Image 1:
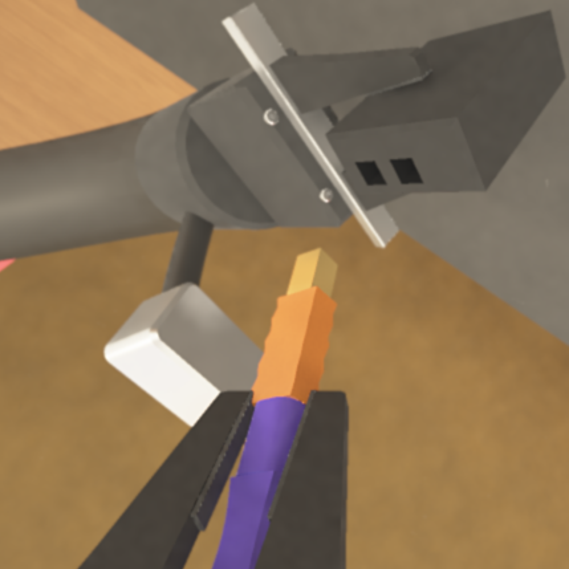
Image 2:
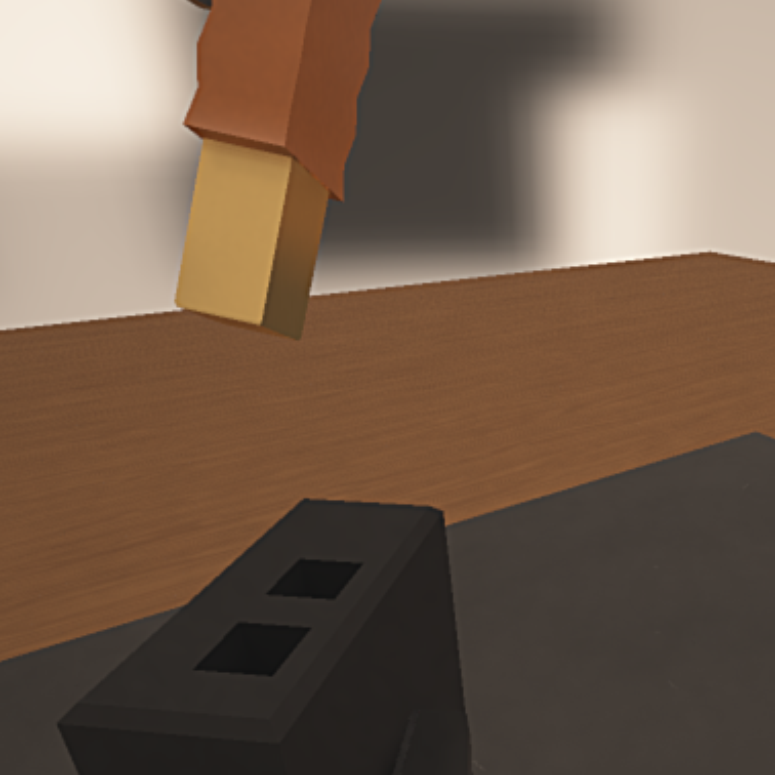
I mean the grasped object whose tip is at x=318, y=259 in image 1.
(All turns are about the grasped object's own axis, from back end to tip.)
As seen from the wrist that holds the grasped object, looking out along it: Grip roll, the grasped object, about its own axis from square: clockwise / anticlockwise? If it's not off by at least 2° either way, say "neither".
Anticlockwise
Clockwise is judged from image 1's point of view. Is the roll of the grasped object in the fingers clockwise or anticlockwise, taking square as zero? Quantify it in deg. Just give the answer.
Anticlockwise, 23.4°
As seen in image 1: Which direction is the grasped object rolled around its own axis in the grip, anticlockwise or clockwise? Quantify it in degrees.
Anticlockwise, 23.4°
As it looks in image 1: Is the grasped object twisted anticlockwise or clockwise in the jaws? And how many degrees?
Anticlockwise, 23.4°
